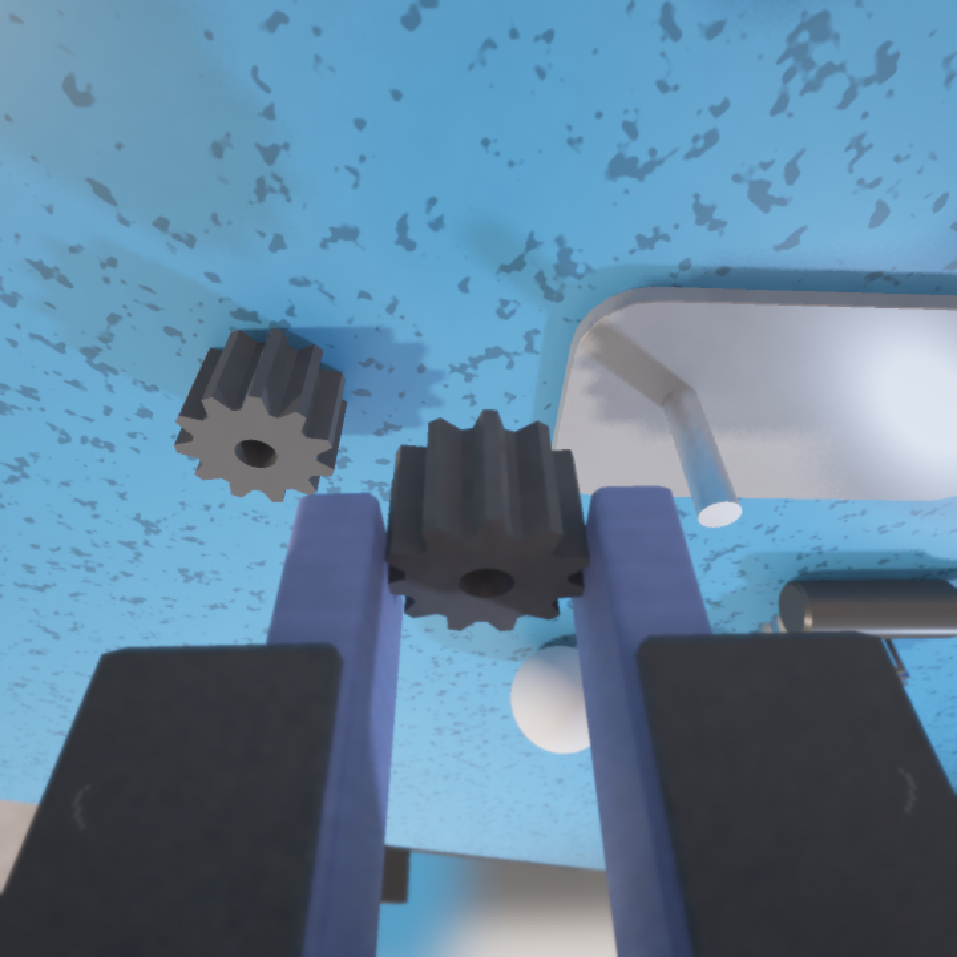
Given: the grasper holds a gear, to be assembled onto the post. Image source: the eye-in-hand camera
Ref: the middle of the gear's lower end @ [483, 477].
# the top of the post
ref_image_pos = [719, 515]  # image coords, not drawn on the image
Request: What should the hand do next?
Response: Move the gear 27.8 mm right and 16.7 mm away from the camera. Then guide it straight on.

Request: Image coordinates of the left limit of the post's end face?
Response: [698, 518]

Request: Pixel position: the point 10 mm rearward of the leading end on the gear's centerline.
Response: [485, 545]

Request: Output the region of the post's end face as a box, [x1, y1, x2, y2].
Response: [698, 502, 741, 527]

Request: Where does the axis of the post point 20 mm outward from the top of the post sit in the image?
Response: [770, 659]

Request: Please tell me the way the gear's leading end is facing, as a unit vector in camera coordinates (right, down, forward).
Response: [-0.02, -0.75, 0.66]

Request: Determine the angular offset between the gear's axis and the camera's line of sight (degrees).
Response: 49

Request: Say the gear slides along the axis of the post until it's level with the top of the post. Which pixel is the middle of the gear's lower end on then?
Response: [483, 476]

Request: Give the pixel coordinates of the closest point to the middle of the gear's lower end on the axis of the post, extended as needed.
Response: [720, 516]
